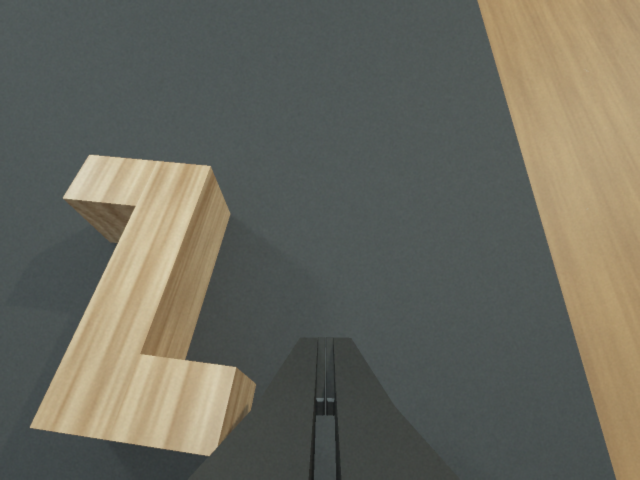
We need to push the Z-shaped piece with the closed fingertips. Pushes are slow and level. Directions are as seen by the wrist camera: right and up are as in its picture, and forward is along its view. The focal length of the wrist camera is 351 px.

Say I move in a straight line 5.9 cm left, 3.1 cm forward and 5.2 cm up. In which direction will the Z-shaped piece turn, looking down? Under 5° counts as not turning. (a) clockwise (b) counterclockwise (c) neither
b

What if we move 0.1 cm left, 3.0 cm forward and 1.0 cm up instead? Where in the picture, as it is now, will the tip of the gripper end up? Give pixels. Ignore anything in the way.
[322, 293]

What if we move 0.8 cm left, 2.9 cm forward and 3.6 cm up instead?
[302, 225]

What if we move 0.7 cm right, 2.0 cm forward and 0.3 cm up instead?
[343, 318]
